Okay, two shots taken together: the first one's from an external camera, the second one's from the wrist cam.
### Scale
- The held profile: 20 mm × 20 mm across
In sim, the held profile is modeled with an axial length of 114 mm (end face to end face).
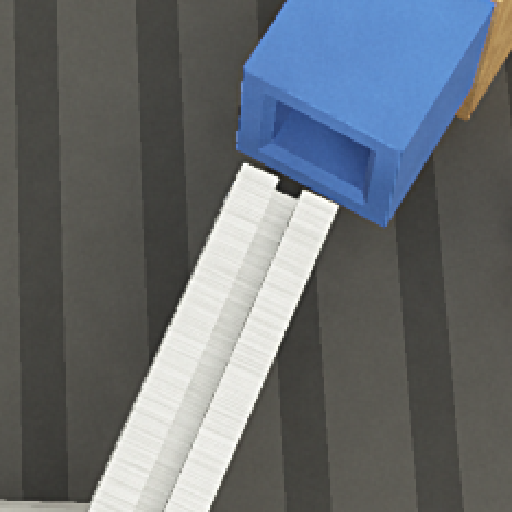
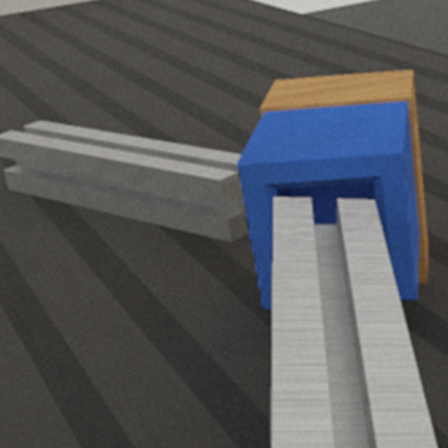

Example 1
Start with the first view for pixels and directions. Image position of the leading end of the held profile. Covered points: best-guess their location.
(280, 202)

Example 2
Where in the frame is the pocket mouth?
(315, 150)

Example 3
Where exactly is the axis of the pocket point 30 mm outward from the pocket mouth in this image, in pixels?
(240, 269)

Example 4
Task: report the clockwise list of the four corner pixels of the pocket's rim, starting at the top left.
(272, 102), (366, 151), (357, 198), (266, 150)

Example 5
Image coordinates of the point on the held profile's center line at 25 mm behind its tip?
(233, 311)

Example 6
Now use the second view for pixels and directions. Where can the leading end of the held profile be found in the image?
(322, 244)

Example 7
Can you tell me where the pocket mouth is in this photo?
(330, 234)

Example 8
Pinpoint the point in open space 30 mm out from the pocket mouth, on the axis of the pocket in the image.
(315, 297)

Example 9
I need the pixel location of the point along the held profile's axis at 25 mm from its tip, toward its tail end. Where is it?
(328, 300)

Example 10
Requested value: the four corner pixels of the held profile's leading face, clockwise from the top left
(273, 197), (374, 199), (369, 289), (271, 288)

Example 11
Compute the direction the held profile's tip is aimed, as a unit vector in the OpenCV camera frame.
[-0.14, -0.45, 0.88]

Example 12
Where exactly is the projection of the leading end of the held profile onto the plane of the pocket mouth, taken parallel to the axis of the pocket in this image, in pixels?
(329, 215)

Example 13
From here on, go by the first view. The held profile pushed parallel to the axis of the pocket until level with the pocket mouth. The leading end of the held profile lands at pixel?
(319, 142)

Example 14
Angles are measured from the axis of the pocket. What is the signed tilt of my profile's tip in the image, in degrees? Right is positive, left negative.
-8°

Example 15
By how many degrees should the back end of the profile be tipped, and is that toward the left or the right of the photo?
8°, toward the left.

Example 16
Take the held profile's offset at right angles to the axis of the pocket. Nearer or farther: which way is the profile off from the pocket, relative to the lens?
Nearer

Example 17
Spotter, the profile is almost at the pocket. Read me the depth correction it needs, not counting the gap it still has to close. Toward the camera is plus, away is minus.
-4 mm

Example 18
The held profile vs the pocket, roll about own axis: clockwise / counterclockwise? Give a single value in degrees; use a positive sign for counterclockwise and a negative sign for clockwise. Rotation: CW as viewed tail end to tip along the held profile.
-9

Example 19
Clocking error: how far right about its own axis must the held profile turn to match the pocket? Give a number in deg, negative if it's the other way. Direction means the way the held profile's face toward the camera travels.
-9
